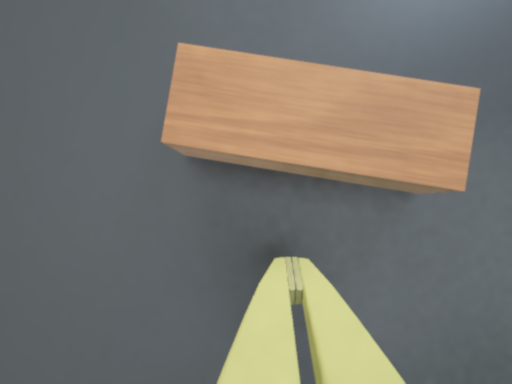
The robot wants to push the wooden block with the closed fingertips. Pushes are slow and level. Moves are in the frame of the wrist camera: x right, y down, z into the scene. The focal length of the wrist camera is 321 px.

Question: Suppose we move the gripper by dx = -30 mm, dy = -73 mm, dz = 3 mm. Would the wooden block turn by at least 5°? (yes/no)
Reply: yes
